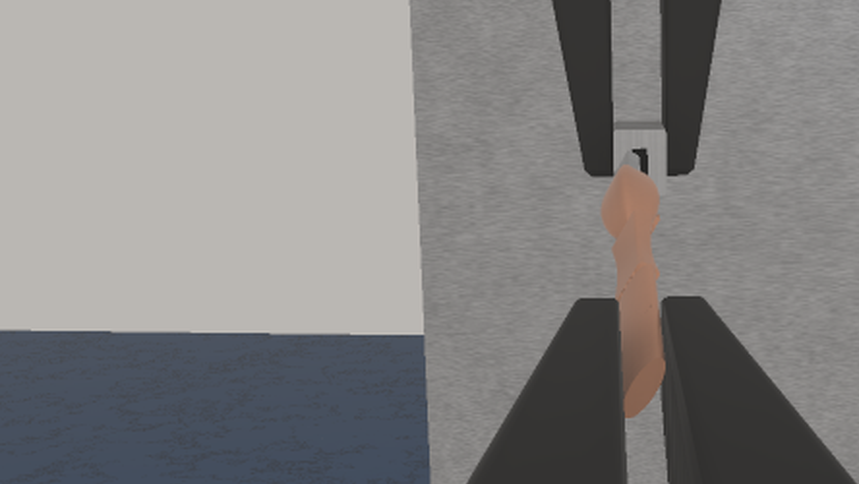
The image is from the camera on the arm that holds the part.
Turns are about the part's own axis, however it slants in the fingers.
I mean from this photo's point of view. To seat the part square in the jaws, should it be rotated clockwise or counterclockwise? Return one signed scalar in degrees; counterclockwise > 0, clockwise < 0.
29
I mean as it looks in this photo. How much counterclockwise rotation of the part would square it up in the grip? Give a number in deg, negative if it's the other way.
29
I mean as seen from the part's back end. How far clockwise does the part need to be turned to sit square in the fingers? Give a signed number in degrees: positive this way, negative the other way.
-29
